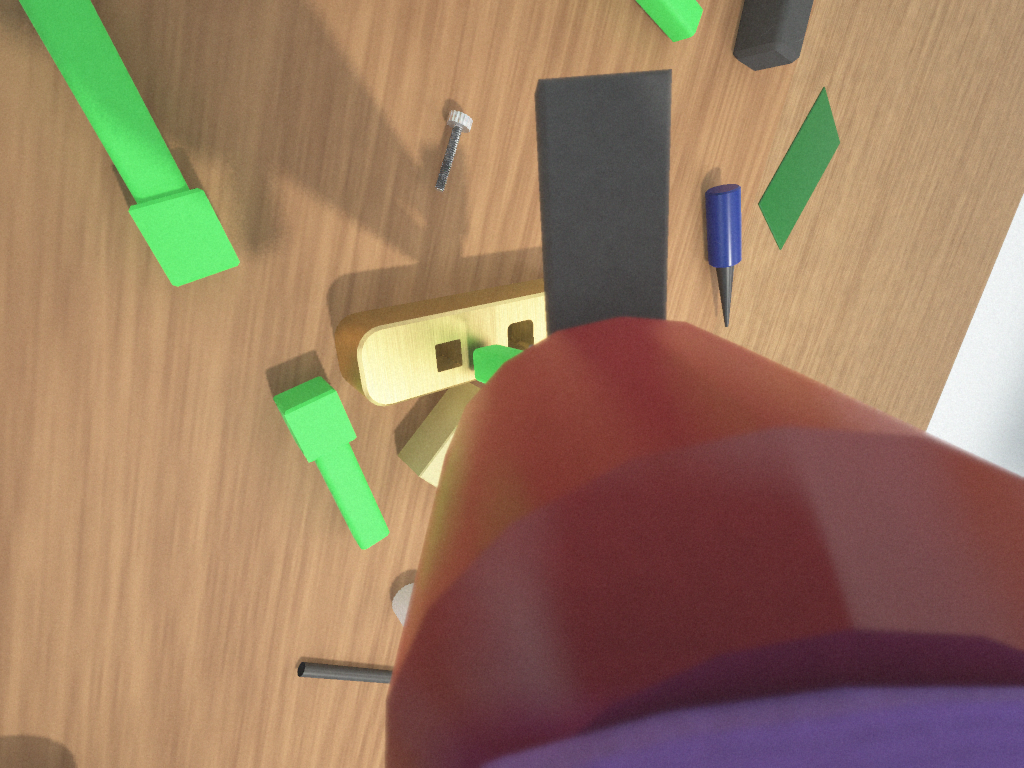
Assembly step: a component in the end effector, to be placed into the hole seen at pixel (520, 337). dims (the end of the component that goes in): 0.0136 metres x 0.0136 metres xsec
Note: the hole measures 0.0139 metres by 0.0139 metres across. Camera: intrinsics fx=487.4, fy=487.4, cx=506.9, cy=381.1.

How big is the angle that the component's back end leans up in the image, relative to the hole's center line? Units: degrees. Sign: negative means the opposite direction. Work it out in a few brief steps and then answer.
Tip at (488, 362)
10 mm back along its center line: (502, 366)
If it were straight, that would be at (502, 369)
The difference has a component of 2.0 px up in the image
At about 2.56 px/mm, that's 2.0 / 2.56 = 0.8 mm
Its back end leans asin(0.8 / 10) = 5° that way, so its tip points down in the image
=> 5

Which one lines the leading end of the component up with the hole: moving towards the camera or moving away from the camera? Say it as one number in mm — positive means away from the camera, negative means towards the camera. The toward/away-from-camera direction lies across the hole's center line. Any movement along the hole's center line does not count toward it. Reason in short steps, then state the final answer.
Tip at (488, 362), hole at (520, 337)
Gap along the axis ≈ 4.4 mm
Pushed straight in, it lands at (482, 359)
Its miss has a component of 27.4 px towards the camera
Scale that way ≈ 1.87 px/mm
Offset = 27.4 / 1.87 = 14.7 mm
=> 14.7

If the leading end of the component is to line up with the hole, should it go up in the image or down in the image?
up

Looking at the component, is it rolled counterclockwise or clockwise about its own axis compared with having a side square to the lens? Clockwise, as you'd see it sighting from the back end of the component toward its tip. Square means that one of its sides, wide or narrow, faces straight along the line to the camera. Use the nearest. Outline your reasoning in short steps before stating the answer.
Across its tip, its midline runs from (486, 346) to (489, 378)
Square to the camera, that would run from (493, 346) to (483, 378)
So it's rolled about 26° counterclockwise
=> counterclockwise

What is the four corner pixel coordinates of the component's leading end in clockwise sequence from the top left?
(472, 349), (500, 343), (503, 375), (475, 382)

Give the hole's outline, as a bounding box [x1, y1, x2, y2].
[507, 318, 534, 355]

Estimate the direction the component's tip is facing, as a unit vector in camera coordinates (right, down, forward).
[-0.58, -0.20, 0.79]

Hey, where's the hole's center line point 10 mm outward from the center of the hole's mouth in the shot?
(535, 342)

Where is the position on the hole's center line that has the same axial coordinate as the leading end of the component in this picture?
(527, 339)
